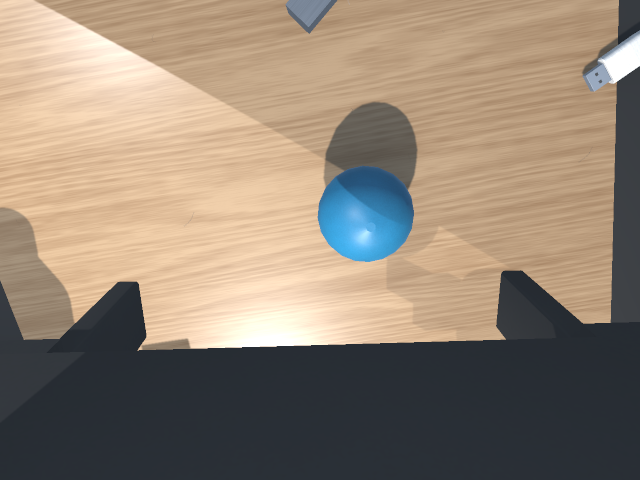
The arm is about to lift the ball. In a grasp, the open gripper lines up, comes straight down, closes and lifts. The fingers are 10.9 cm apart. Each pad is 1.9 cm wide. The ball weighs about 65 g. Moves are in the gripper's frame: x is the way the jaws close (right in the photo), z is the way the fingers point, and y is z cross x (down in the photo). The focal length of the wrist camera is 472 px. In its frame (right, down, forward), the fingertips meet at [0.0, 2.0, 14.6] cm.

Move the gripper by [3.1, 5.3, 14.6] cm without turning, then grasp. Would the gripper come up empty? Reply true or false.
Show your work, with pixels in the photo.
Open fingertips: [283, 281] and [454, 276]
Their height above the table: 3.6 cm
Way in: clear.
Between the pads: nothing. They close 0.3 cm to the side of it.
Answer: true
